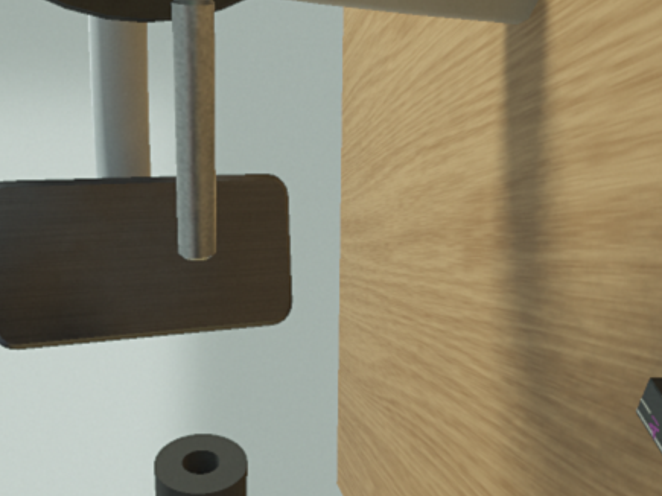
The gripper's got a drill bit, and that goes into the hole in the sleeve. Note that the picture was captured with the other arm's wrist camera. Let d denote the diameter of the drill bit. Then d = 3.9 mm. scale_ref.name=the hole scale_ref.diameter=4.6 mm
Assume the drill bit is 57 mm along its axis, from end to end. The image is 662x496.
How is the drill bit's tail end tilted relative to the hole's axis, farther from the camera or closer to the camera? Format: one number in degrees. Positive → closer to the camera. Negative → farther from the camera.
0
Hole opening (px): (201, 461)
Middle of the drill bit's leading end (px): (197, 254)
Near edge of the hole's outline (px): (201, 474)
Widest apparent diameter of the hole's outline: 38 px
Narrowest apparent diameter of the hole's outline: 24 px
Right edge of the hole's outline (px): (220, 461)
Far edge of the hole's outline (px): (200, 450)
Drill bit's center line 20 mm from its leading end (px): (194, 59)
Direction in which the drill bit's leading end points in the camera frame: [-0.04, 0.90, 0.44]
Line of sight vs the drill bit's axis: 66°
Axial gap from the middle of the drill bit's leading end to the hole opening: 27 mm
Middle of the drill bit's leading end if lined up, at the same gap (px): (197, 254)
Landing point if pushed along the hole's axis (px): (201, 461)
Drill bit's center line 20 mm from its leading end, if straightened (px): (194, 59)
